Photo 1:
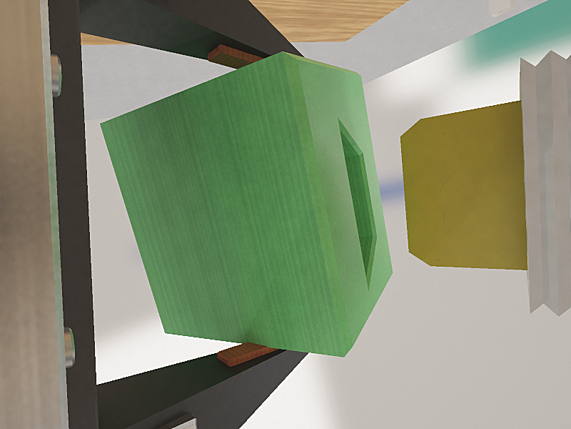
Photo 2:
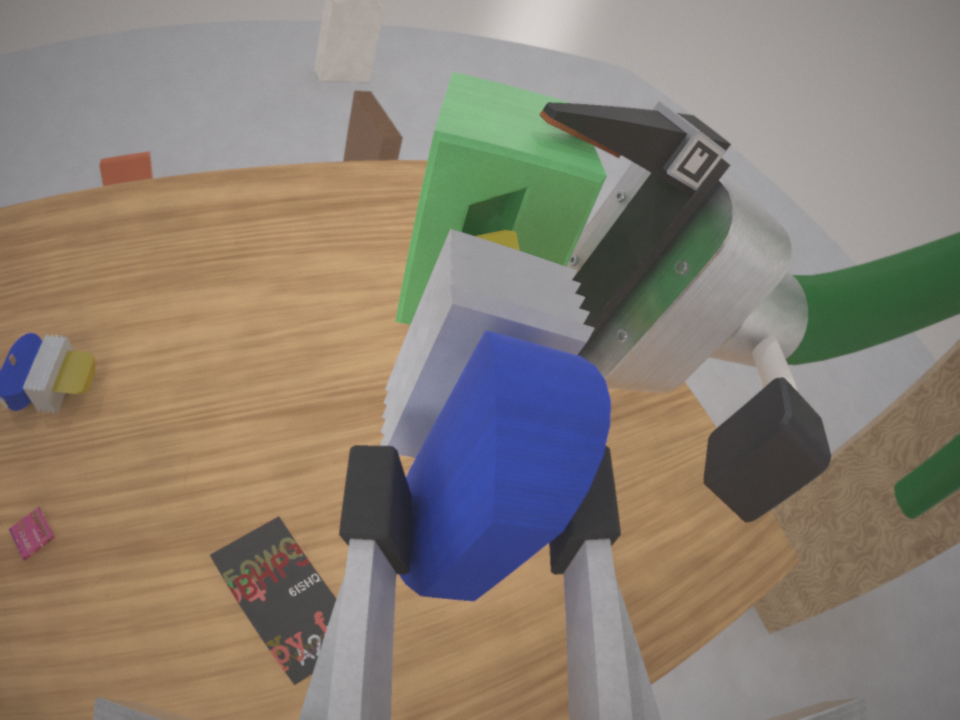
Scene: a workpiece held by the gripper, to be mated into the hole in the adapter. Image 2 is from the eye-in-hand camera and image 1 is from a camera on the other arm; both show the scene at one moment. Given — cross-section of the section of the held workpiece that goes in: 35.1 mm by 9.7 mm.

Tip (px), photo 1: (408, 194)
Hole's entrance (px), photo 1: (362, 201)
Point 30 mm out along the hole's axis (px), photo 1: (492, 187)
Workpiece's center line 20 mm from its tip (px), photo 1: (499, 187)
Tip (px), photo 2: (468, 270)
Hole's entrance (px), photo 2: (481, 248)
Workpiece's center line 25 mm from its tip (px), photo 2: (471, 336)
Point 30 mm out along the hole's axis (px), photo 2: (478, 321)
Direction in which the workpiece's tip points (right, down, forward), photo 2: [-0.04, -0.71, 0.70]
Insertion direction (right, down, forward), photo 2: [0.03, -0.73, 0.69]
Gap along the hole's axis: 11.3 mm
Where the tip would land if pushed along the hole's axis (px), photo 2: (470, 245)
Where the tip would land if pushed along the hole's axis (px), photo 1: (366, 198)
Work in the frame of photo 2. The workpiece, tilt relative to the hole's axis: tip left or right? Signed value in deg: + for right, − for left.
-4
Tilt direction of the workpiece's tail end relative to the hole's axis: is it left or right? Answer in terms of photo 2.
Right
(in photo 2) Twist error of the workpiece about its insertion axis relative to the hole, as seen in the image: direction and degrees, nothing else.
clockwise 8°
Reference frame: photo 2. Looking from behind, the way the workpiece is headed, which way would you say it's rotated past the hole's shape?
Clockwise.
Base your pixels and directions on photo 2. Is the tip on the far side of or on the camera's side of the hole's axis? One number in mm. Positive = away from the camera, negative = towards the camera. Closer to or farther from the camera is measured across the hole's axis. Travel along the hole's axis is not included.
-0.6
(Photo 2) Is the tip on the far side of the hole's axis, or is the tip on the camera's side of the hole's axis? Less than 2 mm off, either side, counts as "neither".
neither
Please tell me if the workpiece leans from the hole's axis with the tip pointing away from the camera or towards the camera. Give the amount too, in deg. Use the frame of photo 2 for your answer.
1° away
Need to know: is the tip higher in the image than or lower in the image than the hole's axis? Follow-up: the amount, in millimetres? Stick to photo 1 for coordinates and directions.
0.6 mm higher
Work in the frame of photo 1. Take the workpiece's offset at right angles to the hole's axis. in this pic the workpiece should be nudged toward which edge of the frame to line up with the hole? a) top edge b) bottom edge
b
